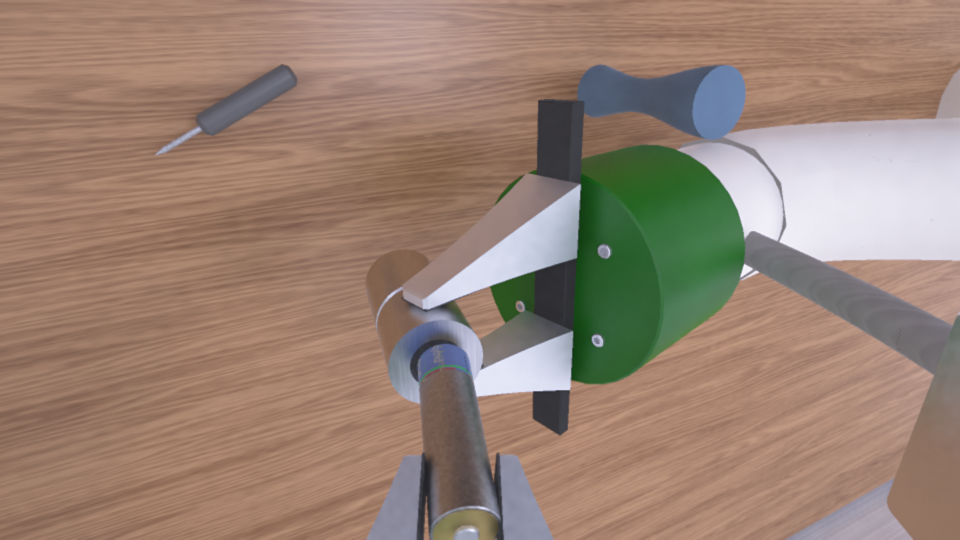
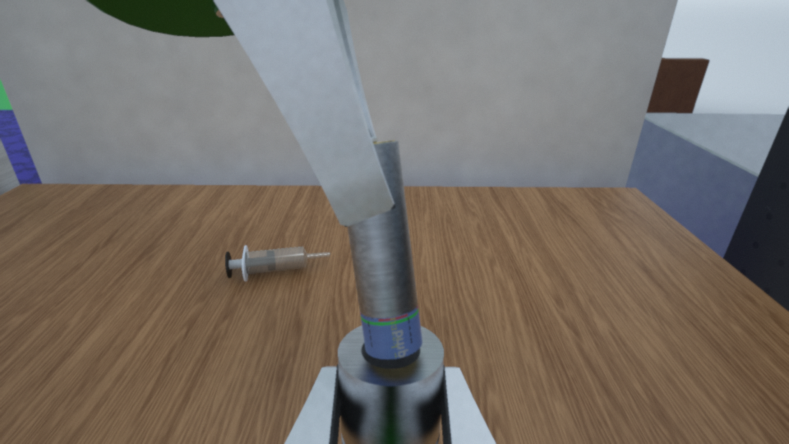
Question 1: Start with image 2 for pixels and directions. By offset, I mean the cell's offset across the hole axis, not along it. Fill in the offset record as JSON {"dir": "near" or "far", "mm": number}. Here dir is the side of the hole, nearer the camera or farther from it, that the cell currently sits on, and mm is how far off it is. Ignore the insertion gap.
{"dir": "near", "mm": 1.5}
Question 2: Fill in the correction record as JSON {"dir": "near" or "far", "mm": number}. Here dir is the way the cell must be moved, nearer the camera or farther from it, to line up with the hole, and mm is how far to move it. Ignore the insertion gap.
{"dir": "far", "mm": 1.5}
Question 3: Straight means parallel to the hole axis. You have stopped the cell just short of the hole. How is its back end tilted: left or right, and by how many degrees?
Left, 7°
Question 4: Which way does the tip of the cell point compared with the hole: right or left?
Right
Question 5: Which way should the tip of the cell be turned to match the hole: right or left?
Left
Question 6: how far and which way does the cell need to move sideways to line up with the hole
0.8 mm left
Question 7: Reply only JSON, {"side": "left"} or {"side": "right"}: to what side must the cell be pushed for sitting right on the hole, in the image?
{"side": "left"}
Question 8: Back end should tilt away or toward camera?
toward
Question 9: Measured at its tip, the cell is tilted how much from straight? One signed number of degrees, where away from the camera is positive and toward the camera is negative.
-9°
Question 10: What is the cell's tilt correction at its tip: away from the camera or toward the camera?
The tip needs 9° away from the camera.
